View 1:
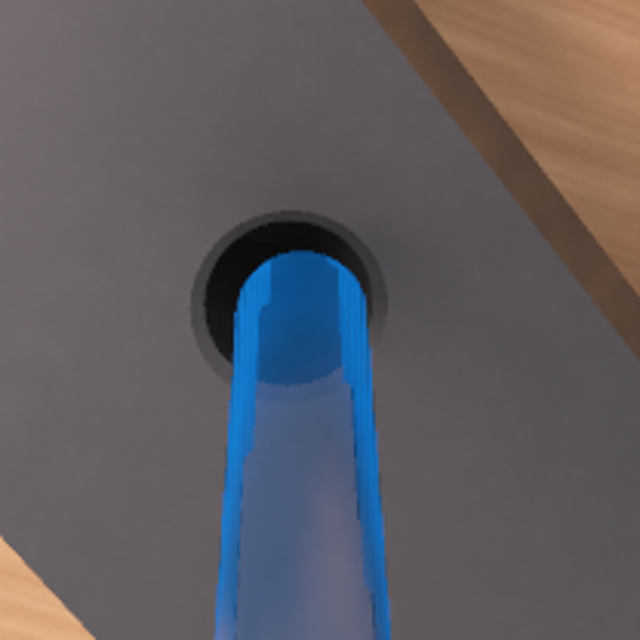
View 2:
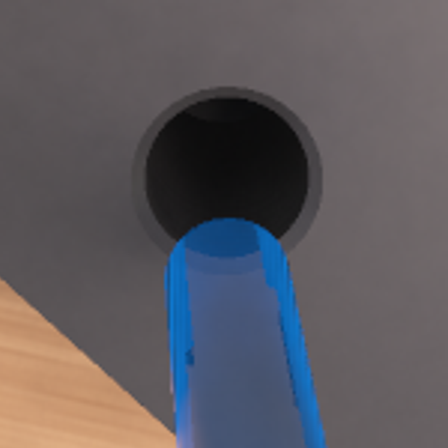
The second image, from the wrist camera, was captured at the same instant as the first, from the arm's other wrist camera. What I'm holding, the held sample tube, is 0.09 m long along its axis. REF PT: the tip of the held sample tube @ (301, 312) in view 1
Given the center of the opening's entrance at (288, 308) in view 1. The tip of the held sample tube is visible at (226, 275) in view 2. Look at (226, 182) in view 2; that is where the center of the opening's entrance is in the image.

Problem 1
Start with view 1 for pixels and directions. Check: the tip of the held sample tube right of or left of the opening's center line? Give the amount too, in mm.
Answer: Right, 0.9 mm
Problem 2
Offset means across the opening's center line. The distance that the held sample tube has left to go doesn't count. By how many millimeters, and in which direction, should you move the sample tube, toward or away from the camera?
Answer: 3.4 mm away from the camera
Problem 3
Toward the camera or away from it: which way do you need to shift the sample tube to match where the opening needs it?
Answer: Away
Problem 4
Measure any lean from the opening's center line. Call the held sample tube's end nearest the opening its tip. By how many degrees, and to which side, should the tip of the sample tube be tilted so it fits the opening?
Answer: 2° to the left
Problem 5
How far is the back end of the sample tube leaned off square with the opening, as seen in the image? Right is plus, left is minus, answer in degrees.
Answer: -2°
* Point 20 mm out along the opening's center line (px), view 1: (298, 397)
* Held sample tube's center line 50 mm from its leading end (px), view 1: (302, 594)
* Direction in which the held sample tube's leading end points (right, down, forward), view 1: [0.05, -0.49, 0.87]
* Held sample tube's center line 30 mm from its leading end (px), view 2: (247, 426)
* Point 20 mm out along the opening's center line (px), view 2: (229, 266)
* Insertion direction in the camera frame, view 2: [0.01, -0.49, 0.87]
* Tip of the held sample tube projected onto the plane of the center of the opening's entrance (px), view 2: (225, 225)
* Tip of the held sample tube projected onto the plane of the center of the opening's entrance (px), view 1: (295, 263)
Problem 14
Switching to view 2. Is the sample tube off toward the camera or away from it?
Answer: away
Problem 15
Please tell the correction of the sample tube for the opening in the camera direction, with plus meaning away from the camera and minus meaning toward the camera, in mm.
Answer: -3.5 mm
